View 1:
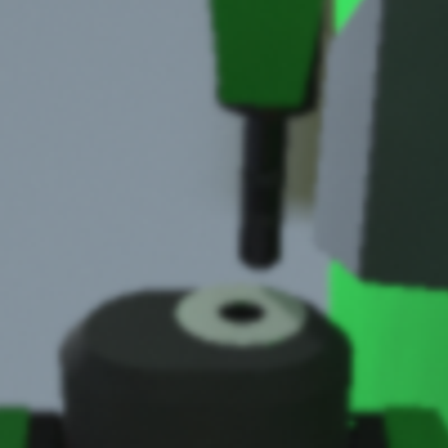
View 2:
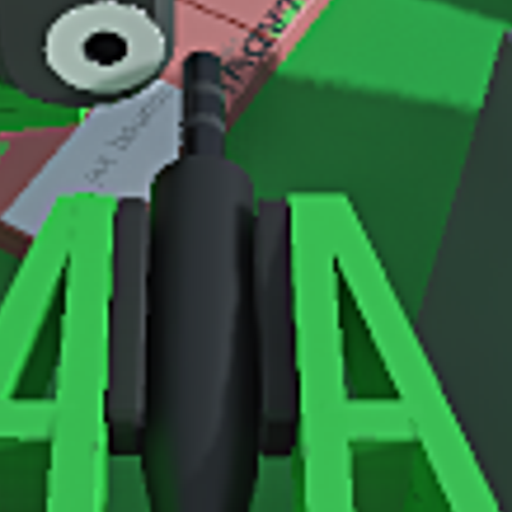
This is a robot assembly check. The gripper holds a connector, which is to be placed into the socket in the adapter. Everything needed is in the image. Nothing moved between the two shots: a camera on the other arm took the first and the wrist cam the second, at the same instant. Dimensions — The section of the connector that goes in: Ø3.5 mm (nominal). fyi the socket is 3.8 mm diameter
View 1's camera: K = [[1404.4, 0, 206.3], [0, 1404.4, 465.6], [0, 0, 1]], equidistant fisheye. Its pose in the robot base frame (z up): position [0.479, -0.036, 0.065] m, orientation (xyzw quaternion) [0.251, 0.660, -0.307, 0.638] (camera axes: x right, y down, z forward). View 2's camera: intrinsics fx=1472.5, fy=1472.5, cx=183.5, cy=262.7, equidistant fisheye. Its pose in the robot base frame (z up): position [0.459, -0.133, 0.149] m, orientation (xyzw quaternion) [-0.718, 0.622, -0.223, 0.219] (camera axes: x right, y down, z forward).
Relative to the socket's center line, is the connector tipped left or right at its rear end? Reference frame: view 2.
Left

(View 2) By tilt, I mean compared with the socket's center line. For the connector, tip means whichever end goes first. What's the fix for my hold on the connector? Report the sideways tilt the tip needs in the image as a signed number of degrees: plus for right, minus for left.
-3°

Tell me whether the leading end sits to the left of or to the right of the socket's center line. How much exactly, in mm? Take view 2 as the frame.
Right, 7.9 mm

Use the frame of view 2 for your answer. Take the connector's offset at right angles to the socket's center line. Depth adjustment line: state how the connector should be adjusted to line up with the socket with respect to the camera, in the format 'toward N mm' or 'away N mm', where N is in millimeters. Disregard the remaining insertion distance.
toward 1.6 mm

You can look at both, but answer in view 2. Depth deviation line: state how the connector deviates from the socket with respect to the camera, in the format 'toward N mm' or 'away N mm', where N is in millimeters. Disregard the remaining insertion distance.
away 1.6 mm

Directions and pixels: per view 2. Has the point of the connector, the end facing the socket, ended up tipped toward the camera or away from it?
Toward the camera

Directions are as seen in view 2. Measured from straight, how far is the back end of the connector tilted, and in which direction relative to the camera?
2°, away from the camera

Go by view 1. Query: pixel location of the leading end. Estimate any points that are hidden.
(259, 263)

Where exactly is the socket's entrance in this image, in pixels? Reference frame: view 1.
(241, 313)

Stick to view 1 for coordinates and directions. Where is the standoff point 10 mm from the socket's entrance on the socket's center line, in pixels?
(243, 189)

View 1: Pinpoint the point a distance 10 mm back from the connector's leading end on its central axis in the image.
(264, 149)

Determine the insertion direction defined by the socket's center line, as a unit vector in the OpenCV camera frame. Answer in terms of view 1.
[0.00, 0.82, 0.57]

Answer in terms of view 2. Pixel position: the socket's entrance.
(104, 48)

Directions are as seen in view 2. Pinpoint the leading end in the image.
(202, 61)

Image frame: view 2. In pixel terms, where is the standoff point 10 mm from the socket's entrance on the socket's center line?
(104, 134)

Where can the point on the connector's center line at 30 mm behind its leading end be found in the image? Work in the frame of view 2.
(201, 364)

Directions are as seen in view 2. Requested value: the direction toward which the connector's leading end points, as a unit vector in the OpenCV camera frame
[0.01, -0.78, 0.62]

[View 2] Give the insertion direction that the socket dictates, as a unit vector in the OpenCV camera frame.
[-0.03, -0.76, 0.64]

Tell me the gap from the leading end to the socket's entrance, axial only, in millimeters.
0.2 mm

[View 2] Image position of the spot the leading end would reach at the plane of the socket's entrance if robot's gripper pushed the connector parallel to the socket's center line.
(202, 59)

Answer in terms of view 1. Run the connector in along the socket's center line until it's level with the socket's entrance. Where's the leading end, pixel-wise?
(258, 266)

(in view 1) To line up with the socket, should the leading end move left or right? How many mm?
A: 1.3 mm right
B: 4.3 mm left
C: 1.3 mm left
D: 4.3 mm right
C
